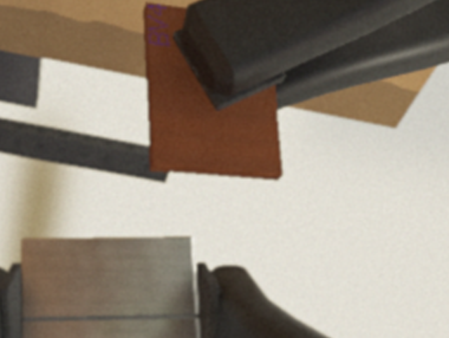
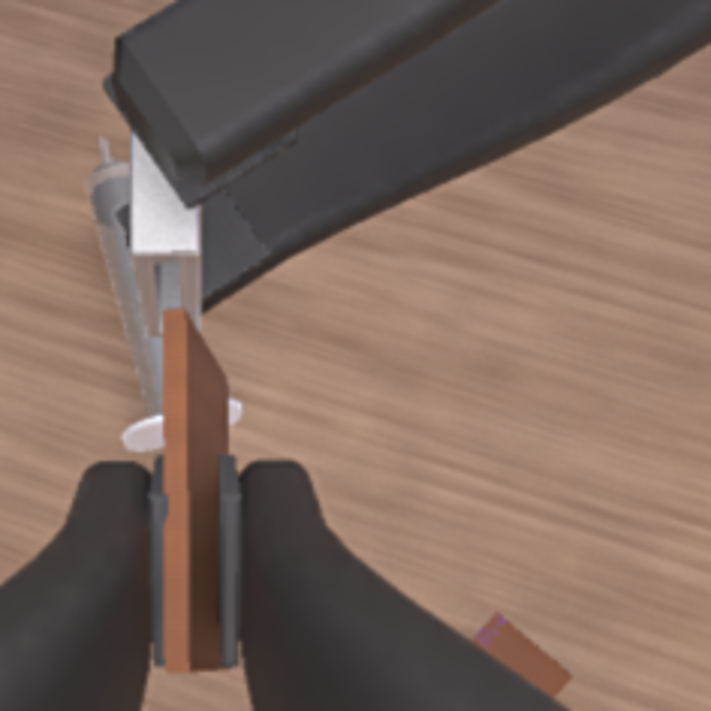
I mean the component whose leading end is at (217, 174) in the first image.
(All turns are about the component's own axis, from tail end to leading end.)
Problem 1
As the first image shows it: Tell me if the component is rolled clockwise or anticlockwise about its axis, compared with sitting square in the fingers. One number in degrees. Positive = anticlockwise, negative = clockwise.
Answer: -10

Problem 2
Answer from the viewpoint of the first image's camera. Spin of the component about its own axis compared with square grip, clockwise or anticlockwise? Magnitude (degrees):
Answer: 10° clockwise

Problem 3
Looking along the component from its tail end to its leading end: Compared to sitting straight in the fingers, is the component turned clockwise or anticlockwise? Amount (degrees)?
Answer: 10° anticlockwise

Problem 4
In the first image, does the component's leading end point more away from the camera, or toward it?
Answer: Toward
